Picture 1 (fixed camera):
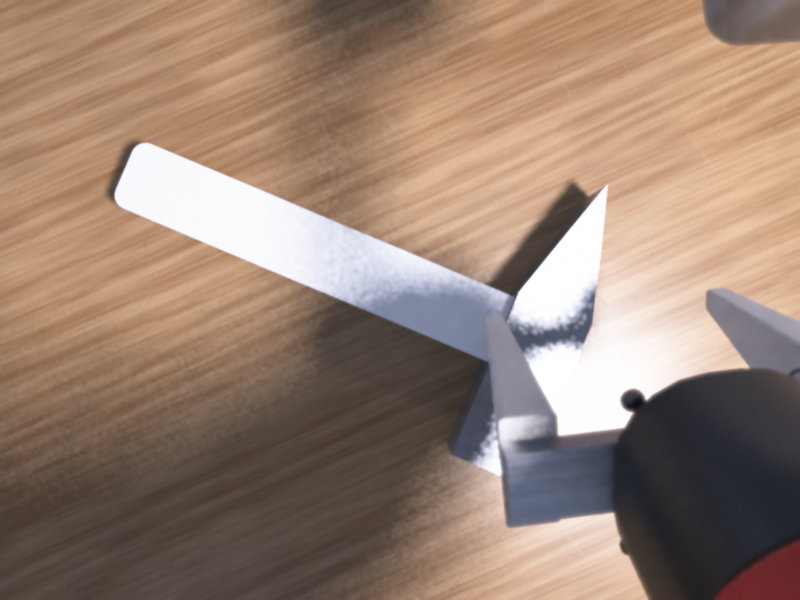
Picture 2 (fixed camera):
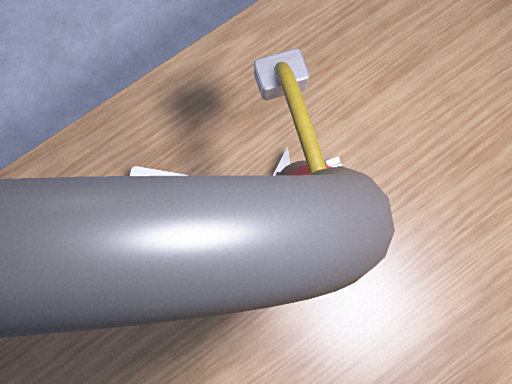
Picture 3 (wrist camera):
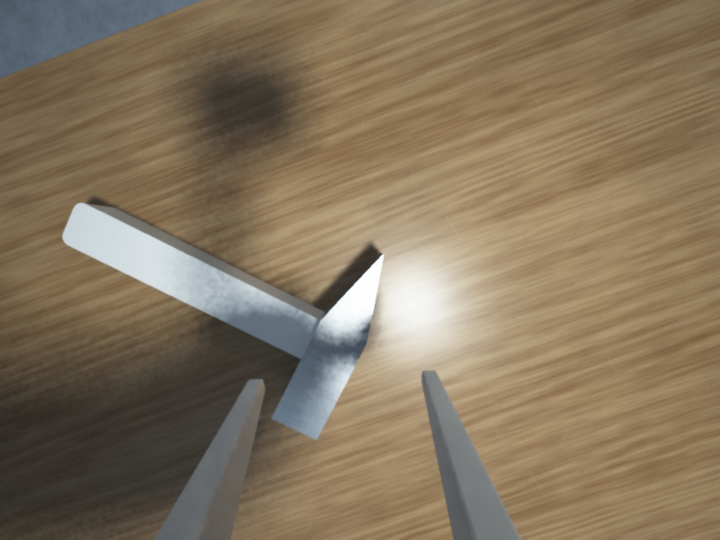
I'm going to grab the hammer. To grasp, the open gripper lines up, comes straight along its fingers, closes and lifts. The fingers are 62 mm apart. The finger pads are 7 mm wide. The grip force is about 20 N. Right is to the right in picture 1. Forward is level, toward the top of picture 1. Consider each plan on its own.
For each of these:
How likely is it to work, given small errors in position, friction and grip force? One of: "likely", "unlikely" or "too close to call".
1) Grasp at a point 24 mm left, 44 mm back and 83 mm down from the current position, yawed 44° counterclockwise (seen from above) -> unlikely
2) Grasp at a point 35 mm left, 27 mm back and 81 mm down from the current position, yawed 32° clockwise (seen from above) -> unlikely
